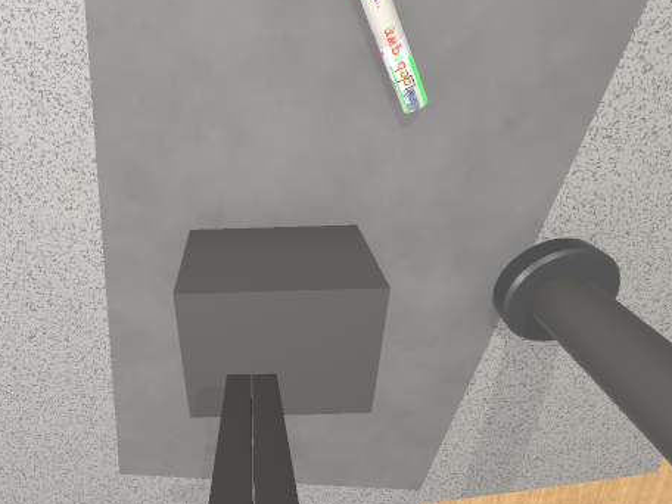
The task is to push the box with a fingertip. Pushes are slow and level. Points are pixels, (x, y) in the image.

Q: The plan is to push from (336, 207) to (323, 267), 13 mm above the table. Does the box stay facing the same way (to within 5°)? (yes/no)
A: no
